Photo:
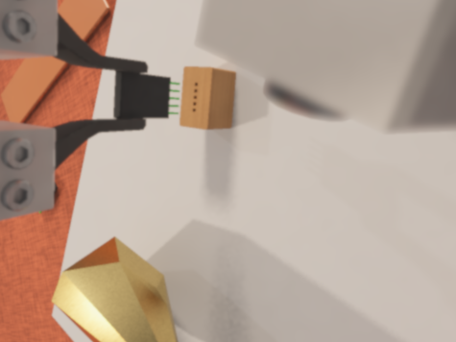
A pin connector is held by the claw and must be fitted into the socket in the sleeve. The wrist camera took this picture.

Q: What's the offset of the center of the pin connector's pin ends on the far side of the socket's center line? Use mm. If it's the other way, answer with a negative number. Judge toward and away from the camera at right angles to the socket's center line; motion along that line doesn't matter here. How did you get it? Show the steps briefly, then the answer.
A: Tip at [178, 98], socket at [195, 97]
Gap along the axis ≈ 16.8 mm
Pushed straight in, it lands at [206, 100]
Its miss has a component of 11.6 px nearer to the camera
Scale that way ≈ 2.09 px/mm
Offset = 11.6 / 2.09 = 5.6 mm
Answer: -5.6

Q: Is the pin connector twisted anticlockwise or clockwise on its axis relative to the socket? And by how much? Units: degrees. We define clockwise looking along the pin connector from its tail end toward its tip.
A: Anticlockwise, 2 deg

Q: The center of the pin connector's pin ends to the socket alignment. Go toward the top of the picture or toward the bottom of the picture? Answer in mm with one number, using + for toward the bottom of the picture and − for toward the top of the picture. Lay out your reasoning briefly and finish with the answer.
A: Tip at [178, 98], socket at [195, 97]
Gap along the axis ≈ 16.8 mm
Pushed straight in, it lands at [206, 100]
Its miss has a component of 2.2 px toward the bottom of the picture
Scale that way ≈ 2.6 px/mm
Offset = 2.2 / 2.6 = 0.8 mm
Answer: -0.8

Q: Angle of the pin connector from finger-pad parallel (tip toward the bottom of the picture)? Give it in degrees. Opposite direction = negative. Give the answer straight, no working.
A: 1

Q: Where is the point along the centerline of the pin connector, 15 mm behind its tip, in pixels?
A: [146, 96]

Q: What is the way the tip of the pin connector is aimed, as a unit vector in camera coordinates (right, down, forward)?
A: [0.65, 0.00, 0.76]

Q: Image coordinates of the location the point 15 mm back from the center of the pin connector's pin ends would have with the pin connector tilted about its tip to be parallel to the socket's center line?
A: [148, 96]

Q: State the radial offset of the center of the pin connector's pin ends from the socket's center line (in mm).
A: 5.6 mm
